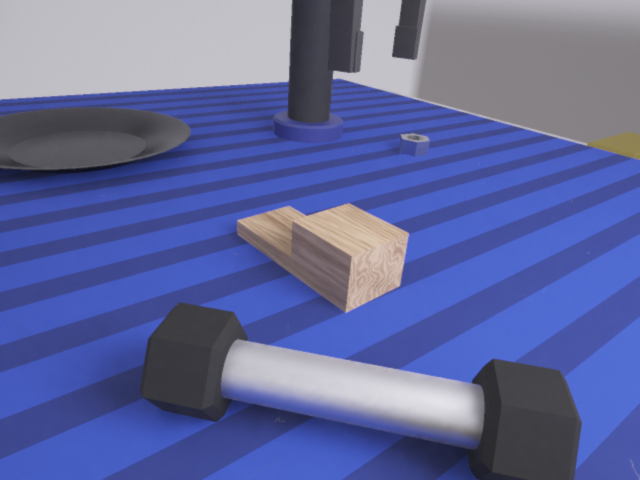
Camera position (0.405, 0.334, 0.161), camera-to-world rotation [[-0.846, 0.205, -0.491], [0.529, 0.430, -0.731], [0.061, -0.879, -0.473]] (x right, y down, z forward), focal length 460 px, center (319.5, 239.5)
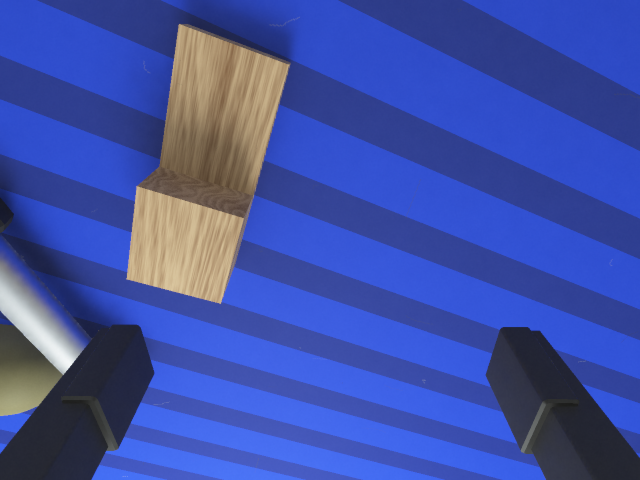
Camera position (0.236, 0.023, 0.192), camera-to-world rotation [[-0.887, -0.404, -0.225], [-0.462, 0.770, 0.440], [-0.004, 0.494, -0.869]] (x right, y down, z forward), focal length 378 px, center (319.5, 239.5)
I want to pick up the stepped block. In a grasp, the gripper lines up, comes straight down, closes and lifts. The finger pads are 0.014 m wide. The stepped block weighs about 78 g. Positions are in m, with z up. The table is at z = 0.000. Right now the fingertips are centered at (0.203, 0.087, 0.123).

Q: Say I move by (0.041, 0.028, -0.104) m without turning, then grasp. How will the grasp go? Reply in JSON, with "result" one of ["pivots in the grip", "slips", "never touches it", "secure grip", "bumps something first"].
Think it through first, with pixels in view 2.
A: Open fingertips: (135, 202) and (308, 203)
Their height above the table: 0.019 m
Way in: clear.
The fingers overlap it by 0.019 m from their tips.
Width at the pads: 0.051 m
Once gripped, the pads press on it about 5° from head-on.
Weight: about 78 g
Center of mass: (201, 201), 0.002 m horizontally from the middle of where it's gripped
The pads can hold that.
Answer: {"result": "secure grip"}

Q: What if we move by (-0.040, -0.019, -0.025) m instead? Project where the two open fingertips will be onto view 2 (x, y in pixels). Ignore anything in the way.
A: (323, 292) and (601, 293)

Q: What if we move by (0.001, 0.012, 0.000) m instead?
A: (133, 378) and (458, 380)

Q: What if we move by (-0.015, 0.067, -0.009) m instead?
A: (150, 465) and (389, 467)
